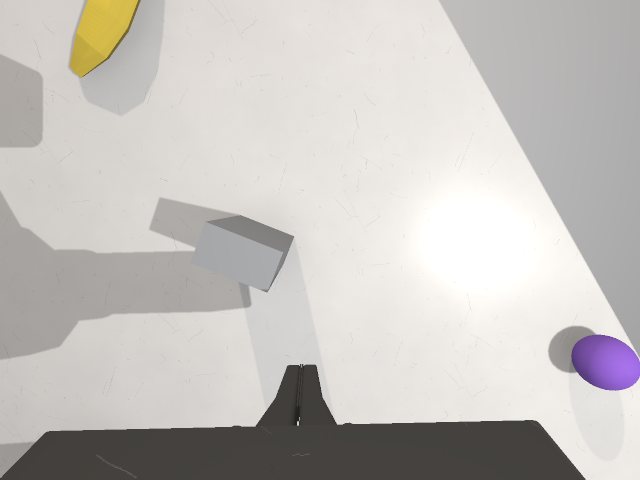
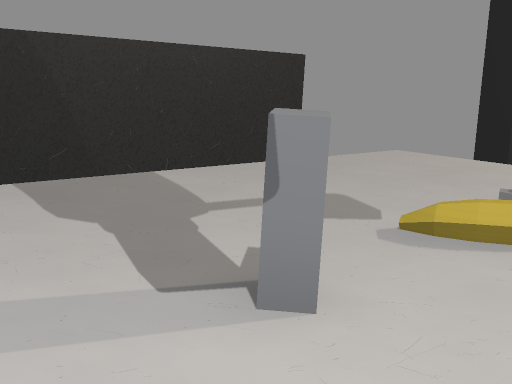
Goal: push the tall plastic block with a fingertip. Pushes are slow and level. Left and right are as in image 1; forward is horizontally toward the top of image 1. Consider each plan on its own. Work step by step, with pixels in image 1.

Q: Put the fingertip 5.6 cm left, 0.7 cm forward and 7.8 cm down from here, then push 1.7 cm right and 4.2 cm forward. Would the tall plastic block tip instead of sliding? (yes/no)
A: Center of mass: [251, 247]
Path: [228, 302] to [250, 242]
The push is 5.3 cm up, and the edge of the base is 1.3 cm past the center of mass.
Tipping takes table friction over about 0.2, and most tables have more.
Answer: yes

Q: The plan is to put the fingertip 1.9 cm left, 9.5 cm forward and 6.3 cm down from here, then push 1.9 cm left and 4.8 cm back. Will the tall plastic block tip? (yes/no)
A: Center of mass: [251, 247]
Path: [275, 173] to [246, 249]
The push is 6.8 cm up, and the edge of the base is 1.3 cm past the center of mass.
Tipping takes table friction over about 0.2, and most tables have more.
Answer: yes
